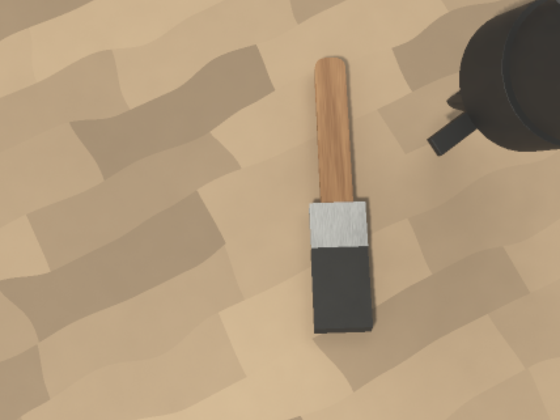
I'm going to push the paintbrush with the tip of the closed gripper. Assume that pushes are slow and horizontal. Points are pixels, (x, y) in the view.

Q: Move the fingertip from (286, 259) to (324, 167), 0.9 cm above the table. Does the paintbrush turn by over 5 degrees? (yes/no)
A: no
